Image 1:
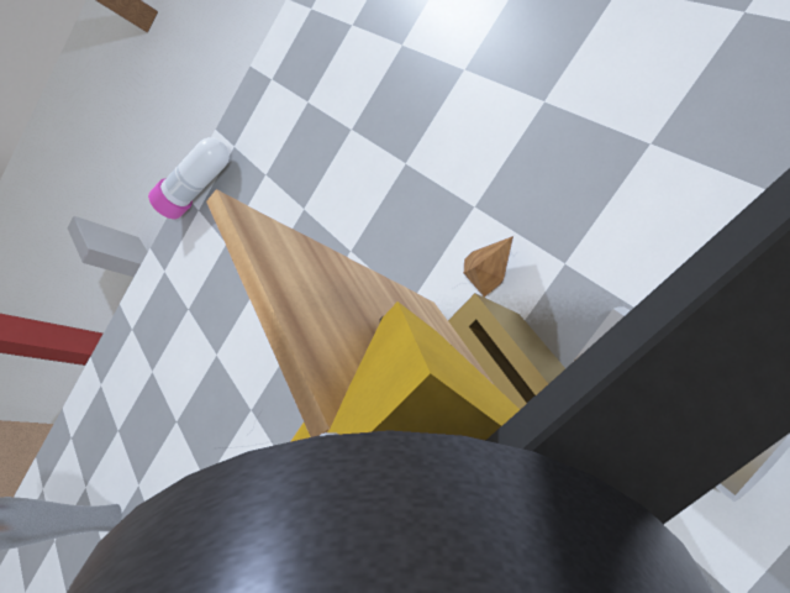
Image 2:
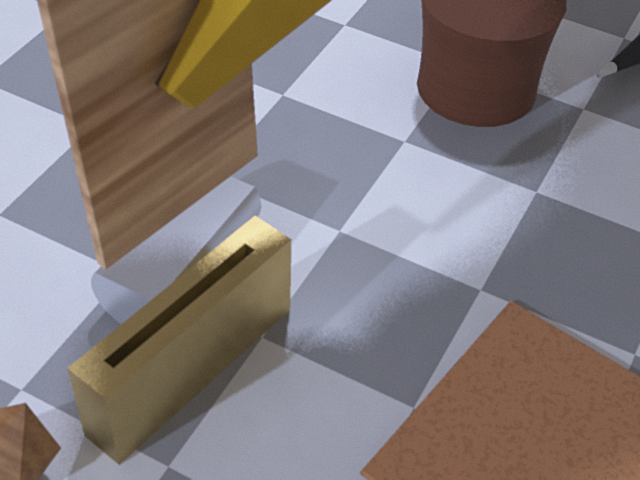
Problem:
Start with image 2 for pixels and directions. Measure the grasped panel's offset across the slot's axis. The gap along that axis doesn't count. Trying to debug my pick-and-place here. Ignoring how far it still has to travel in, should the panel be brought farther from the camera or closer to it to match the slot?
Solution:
Closer

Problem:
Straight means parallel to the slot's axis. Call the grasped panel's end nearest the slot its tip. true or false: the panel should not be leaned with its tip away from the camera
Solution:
false

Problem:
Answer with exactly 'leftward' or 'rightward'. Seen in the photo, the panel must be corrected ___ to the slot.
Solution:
leftward

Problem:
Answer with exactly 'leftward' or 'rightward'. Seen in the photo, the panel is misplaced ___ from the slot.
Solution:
rightward

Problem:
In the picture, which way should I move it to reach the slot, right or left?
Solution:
left

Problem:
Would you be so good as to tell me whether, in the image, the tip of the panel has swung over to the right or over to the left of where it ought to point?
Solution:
It has swung 2° over to the right.
